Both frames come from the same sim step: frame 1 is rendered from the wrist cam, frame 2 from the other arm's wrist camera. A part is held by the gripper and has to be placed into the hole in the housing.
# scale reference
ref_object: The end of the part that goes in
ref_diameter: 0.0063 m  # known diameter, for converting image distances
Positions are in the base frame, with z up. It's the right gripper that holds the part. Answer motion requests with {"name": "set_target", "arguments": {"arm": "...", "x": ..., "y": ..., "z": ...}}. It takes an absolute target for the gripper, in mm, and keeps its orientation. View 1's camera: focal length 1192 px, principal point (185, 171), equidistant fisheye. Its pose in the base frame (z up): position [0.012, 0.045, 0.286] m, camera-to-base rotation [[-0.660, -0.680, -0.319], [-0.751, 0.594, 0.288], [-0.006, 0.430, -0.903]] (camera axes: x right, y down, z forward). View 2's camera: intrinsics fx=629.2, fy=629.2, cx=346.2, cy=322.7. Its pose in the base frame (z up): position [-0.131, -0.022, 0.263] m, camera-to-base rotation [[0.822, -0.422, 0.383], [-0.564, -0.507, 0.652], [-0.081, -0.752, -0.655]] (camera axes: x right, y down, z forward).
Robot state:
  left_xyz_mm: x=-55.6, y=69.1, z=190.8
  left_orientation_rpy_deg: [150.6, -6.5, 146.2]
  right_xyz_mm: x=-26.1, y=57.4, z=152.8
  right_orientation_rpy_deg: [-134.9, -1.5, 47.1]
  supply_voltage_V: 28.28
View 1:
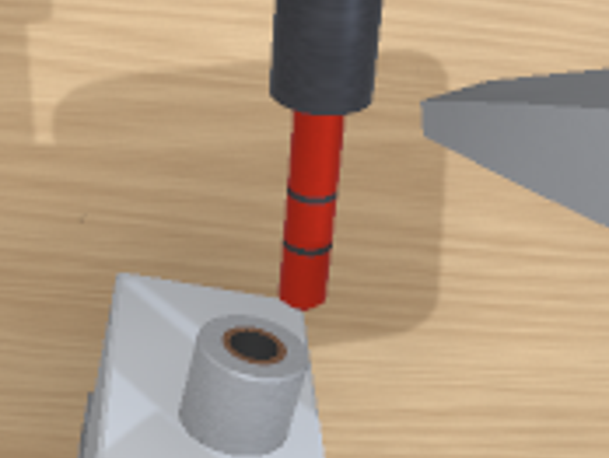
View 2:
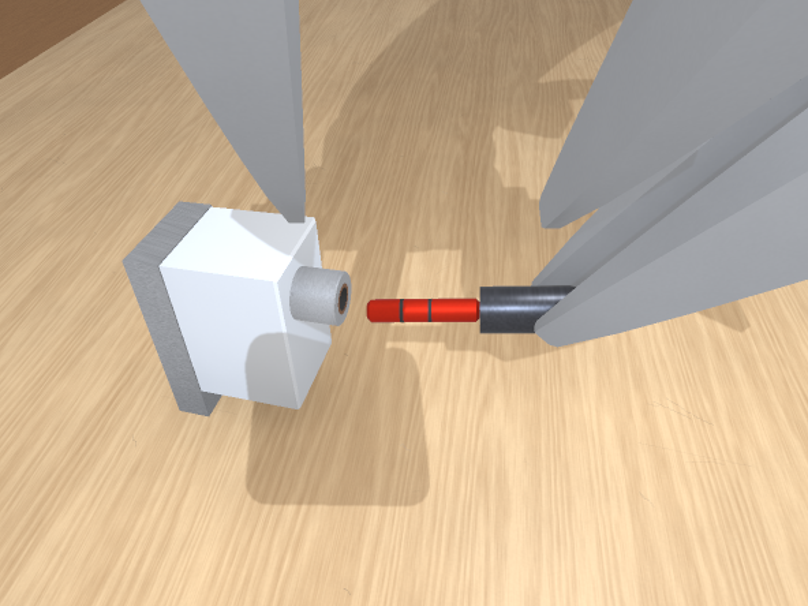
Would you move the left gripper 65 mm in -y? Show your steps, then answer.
Now at x=-55.6, y=69.1, z=190.8
Move by x=0.0, y=-65.0, z=0.0
x: -55.6 + 0.0 = -55.6
y: 69.1 - 65.0 = 4.1
z: 190.8 + 0.0 = 190.8
So: {"name": "set_target", "arguments": {"arm": "left", "x": -55.6, "y": 4.1, "z": 190.8}}

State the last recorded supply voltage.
28.28 V
